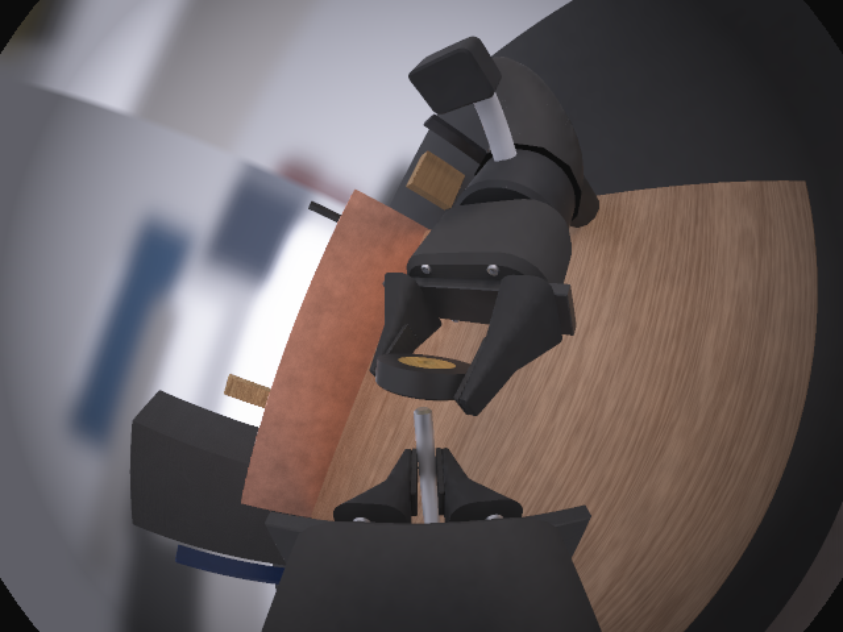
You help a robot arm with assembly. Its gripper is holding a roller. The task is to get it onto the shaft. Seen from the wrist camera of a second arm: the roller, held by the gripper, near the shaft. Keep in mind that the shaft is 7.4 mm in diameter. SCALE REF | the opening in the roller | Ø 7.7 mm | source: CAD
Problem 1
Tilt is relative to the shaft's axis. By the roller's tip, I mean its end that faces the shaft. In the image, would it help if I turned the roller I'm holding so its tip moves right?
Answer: Yes

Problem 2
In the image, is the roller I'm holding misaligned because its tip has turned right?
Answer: No

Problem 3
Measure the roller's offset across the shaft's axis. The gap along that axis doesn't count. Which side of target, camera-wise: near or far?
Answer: Far.

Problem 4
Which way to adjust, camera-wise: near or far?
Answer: Near.

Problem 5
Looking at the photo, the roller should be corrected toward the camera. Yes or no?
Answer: Yes

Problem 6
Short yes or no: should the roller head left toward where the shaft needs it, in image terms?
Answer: Yes

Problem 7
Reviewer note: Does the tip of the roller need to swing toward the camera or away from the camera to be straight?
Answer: The tip needs to swing 2° toward the camera.
